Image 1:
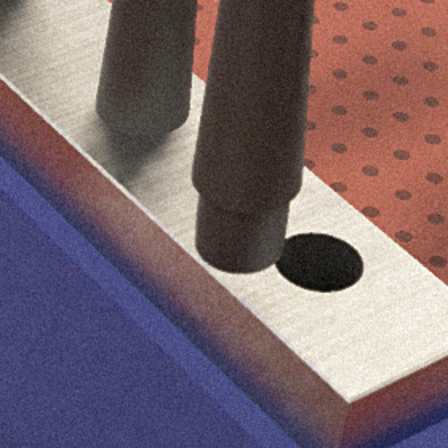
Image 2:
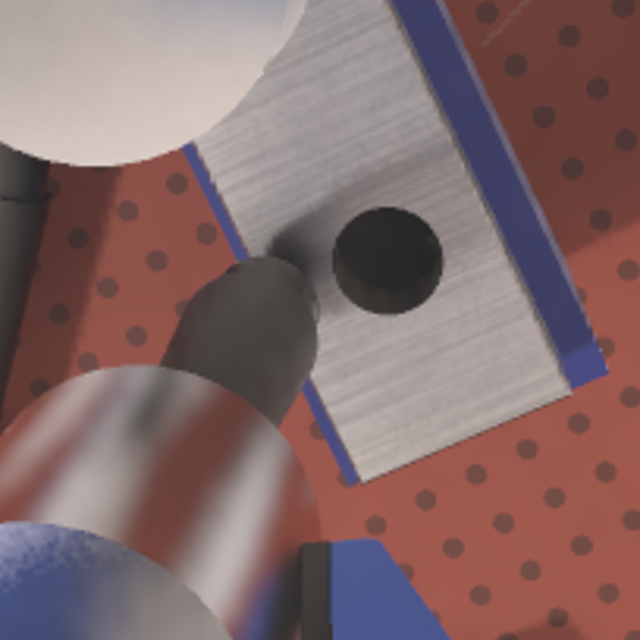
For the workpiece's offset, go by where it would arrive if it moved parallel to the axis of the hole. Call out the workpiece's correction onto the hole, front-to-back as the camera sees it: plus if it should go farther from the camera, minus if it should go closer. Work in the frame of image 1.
+7.5 mm
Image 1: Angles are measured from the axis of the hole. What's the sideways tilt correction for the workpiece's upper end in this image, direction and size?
Right, 3°
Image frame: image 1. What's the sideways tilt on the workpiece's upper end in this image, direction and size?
Left, 3°
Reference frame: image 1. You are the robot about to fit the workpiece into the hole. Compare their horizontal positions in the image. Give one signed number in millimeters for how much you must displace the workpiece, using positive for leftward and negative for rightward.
-10.1 mm
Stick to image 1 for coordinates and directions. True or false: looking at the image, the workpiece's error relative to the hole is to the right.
False
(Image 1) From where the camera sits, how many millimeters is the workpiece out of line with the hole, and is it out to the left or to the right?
10.1 mm, to the left
